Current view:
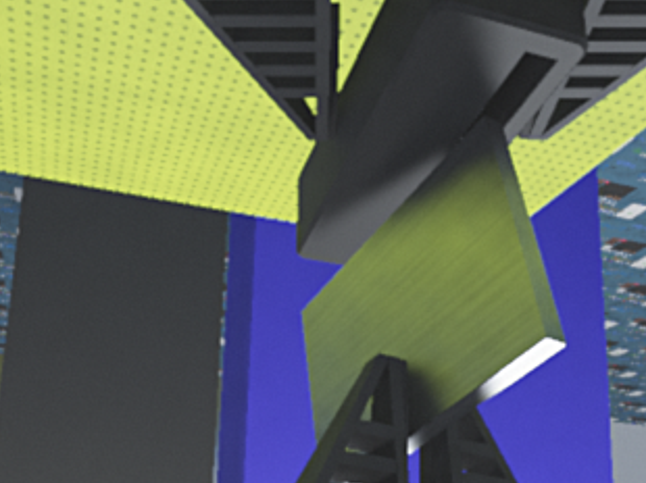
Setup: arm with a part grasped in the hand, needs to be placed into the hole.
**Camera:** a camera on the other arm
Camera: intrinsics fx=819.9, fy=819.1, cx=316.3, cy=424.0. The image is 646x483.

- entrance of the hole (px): (451, 173)
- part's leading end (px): (388, 228)
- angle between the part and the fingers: 11 degrees
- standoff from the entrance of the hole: 6 mm
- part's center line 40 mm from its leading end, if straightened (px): (393, 424)
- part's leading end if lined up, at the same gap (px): (452, 200)
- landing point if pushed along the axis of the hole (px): (388, 203)
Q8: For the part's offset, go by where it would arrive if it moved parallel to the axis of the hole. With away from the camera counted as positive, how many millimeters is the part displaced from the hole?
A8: 8 mm
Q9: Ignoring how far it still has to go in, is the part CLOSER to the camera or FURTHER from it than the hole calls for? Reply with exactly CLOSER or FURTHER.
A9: FURTHER
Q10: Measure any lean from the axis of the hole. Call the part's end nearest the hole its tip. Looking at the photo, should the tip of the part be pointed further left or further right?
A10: It should be pointed further right.
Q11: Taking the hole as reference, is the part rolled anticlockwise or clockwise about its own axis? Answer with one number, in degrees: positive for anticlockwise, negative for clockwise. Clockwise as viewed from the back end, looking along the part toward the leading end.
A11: -15
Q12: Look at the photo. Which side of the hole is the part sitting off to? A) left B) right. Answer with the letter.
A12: A
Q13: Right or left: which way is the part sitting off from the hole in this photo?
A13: left
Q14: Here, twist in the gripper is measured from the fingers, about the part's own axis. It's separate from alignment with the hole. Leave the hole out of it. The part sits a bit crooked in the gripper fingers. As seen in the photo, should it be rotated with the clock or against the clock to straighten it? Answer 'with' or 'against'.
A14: against
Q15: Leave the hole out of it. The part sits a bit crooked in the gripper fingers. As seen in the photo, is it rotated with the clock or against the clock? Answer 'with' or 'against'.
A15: with
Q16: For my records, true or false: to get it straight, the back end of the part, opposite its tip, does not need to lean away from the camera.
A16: False
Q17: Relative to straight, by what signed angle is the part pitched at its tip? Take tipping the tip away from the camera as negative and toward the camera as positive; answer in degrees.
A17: -8°
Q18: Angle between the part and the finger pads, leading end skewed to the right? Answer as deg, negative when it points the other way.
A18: -3
